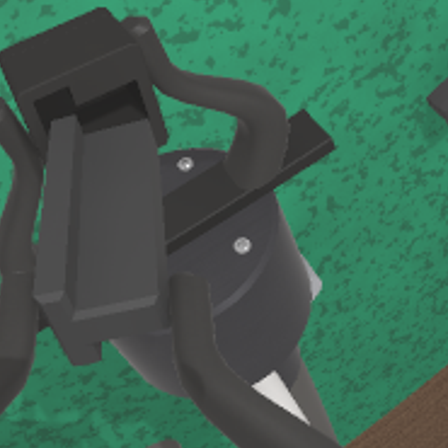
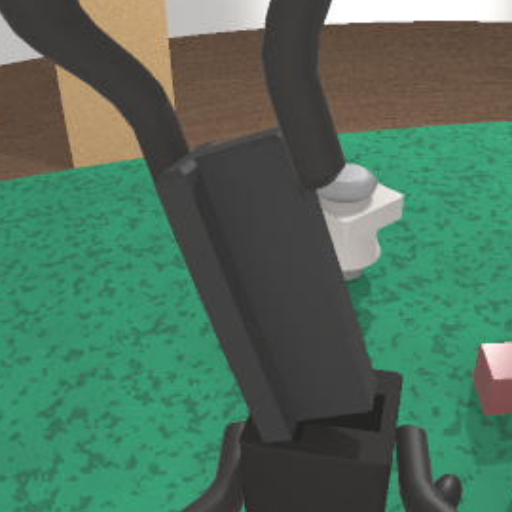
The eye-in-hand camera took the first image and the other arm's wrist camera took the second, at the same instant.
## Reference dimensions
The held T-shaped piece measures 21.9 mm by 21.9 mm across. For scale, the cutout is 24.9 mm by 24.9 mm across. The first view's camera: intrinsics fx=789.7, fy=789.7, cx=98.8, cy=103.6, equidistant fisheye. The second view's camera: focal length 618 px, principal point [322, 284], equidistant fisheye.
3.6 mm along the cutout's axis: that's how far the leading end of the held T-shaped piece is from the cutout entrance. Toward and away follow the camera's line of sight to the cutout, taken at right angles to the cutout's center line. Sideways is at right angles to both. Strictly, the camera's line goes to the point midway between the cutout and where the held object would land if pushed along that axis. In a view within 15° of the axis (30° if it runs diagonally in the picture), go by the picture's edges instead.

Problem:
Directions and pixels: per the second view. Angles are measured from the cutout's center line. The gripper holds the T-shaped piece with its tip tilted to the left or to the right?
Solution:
The tip is tilted to the right.
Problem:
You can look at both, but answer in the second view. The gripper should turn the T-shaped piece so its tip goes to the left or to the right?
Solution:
So the tip goes to the left.
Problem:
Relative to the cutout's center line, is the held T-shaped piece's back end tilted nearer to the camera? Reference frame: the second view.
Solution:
no
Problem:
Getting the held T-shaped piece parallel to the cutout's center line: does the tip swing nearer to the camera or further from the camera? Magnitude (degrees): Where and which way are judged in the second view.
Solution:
4.3° further
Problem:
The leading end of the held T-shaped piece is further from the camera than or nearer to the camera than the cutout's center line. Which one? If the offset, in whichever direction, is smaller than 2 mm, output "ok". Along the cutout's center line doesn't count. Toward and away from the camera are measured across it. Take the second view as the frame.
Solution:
nearer
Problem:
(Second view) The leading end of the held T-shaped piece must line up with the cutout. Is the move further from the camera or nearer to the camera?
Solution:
further
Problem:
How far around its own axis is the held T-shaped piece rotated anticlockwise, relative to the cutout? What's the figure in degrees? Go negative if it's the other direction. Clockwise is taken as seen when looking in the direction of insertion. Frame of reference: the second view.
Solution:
+0.7
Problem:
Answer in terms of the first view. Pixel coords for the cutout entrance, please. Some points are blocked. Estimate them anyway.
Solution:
[96, 121]
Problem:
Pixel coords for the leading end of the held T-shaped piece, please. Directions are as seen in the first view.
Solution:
[109, 142]
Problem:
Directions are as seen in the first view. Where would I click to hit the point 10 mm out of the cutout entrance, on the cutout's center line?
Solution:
[110, 142]
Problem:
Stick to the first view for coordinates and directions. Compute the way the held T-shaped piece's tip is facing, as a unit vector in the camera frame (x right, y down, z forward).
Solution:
[0.01, -0.56, 0.83]
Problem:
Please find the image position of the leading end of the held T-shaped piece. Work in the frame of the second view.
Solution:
[325, 407]
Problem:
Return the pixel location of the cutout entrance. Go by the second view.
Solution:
[326, 405]
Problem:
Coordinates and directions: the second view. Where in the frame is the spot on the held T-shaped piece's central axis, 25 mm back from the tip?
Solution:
[287, 305]
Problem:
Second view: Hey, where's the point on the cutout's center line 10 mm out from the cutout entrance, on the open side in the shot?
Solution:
[327, 369]
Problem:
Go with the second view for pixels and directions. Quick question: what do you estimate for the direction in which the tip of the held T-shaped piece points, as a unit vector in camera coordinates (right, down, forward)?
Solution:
[0.29, 0.87, 0.39]
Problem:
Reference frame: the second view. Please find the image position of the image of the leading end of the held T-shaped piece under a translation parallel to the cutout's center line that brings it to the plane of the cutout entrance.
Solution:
[325, 419]
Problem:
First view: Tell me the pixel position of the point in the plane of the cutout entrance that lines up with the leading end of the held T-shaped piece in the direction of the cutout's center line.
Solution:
[104, 135]
